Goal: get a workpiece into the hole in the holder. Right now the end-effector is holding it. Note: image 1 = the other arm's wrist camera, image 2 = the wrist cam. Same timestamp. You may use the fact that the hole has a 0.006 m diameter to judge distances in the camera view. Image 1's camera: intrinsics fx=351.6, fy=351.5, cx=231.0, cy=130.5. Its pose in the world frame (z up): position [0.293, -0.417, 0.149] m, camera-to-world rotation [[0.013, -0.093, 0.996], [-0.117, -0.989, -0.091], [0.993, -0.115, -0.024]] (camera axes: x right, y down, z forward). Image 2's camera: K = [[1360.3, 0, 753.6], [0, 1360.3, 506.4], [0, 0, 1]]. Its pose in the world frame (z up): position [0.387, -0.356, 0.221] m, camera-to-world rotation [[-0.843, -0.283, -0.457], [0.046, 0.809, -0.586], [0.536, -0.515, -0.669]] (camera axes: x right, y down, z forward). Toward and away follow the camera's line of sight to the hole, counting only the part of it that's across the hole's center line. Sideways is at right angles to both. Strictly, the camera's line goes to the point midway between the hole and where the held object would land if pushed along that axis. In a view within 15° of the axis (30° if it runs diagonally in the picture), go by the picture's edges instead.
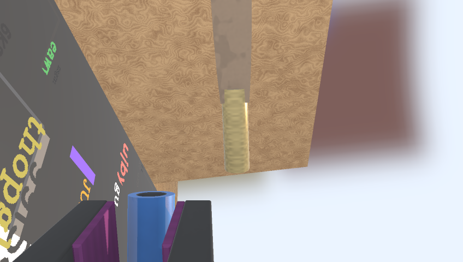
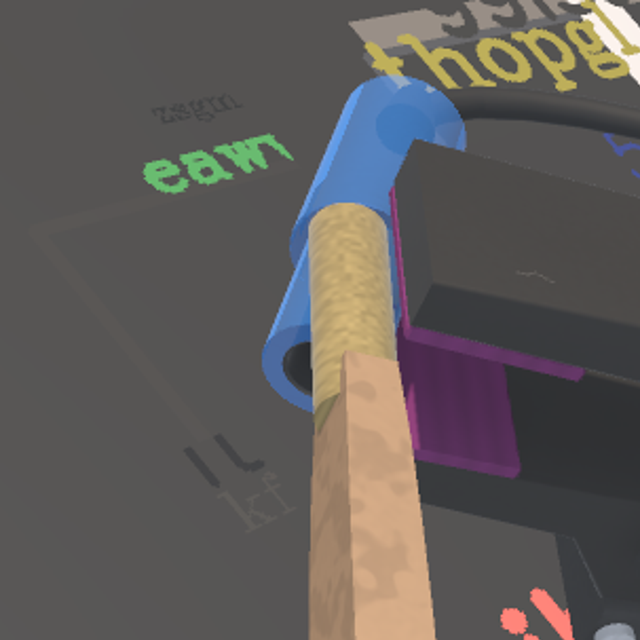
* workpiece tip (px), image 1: (237, 169)
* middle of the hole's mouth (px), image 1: (151, 194)
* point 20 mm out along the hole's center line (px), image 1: (152, 103)
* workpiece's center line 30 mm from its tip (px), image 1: (232, 33)
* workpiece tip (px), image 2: (348, 230)
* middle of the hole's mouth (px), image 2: (321, 371)
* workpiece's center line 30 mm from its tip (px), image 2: (365, 558)
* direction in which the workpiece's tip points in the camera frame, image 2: [-0.21, -0.80, 0.57]
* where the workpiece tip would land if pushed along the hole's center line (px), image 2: (361, 192)
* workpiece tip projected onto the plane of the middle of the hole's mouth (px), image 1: (237, 192)
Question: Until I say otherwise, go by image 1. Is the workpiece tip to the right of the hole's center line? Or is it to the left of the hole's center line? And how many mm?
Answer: right, 19 mm
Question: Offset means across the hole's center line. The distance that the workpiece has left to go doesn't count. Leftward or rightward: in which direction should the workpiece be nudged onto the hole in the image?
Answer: Leftward
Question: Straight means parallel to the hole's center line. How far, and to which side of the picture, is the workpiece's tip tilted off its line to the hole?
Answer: 4° to the right
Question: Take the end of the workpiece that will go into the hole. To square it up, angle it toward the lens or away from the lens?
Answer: Toward the lens
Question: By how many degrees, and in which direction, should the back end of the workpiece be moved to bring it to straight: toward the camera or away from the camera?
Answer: 15°, away from the camera
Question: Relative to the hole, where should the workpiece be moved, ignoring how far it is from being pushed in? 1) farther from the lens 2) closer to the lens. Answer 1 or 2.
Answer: 2
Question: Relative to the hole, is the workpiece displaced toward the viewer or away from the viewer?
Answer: Away from the viewer
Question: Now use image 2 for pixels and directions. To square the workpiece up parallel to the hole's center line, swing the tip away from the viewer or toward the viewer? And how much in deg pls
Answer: away, 3°
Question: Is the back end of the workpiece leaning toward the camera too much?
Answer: No
